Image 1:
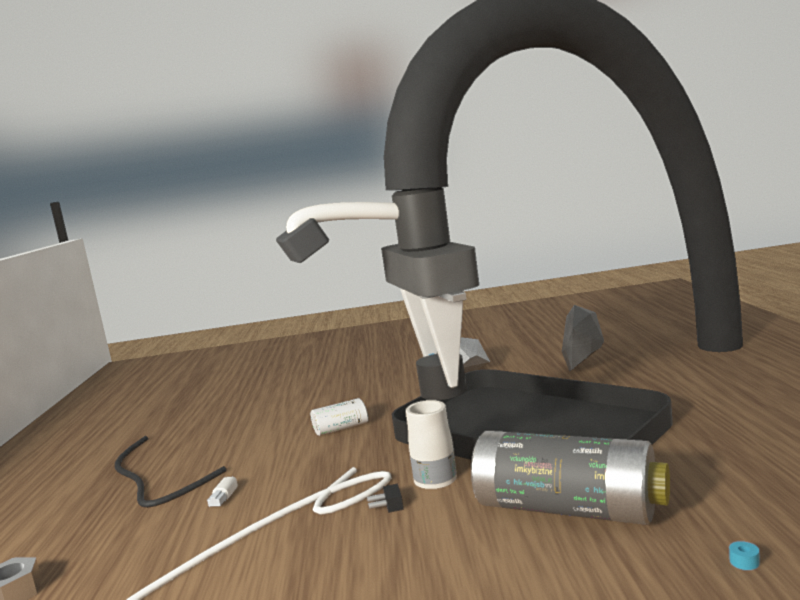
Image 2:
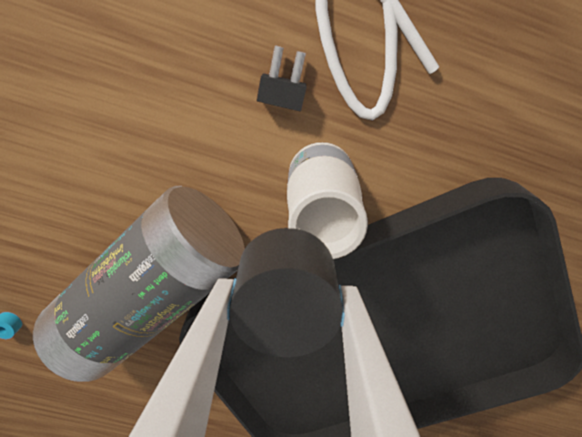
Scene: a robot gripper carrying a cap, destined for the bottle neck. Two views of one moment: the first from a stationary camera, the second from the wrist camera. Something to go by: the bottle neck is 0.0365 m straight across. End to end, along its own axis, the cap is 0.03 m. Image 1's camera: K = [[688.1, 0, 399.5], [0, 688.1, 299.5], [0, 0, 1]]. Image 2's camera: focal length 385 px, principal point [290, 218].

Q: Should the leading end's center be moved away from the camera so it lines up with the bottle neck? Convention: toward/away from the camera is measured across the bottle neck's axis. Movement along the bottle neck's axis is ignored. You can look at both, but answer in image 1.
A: Yes

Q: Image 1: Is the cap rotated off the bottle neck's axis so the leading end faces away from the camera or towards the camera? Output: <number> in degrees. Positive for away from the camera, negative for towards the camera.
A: -2

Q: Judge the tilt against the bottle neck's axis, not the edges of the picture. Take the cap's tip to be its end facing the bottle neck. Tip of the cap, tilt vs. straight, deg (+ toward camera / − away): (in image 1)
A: 2°
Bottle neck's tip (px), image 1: [425, 407]
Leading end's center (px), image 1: [443, 392]
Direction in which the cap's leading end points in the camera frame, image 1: [0.15, 0.97, 0.17]
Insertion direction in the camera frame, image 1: [0.14, 0.97, 0.20]
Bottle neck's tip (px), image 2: [327, 226]
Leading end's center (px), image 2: [286, 269]
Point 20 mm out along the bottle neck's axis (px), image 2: [330, 248]
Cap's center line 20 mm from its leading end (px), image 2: [286, 298]
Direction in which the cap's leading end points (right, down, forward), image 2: [0.00, -0.44, 0.90]
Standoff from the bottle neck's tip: 17.0 mm
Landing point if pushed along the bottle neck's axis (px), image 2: [288, 249]
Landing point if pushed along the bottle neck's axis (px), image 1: [446, 409]
